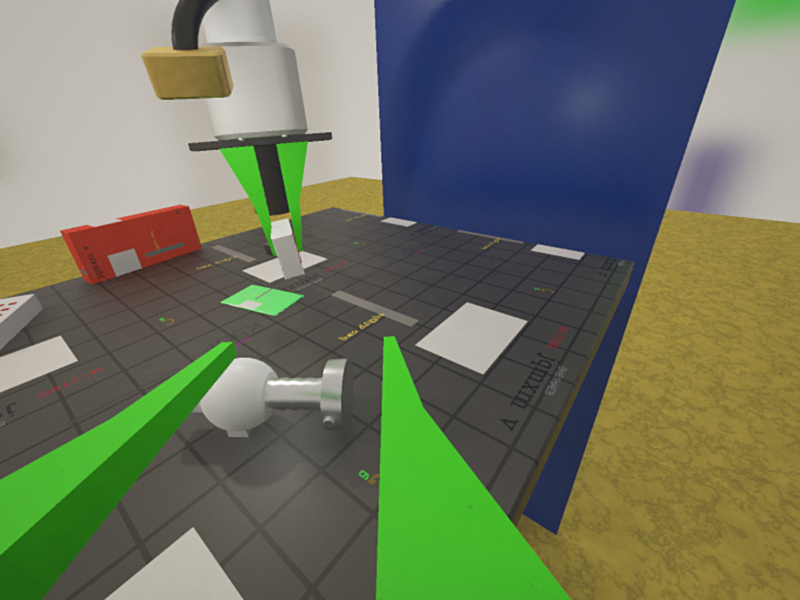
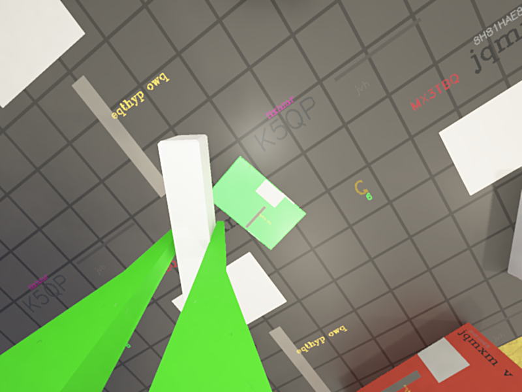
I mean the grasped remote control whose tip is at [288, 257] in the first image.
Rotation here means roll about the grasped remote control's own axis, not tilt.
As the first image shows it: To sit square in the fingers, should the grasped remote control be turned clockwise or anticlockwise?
clockwise
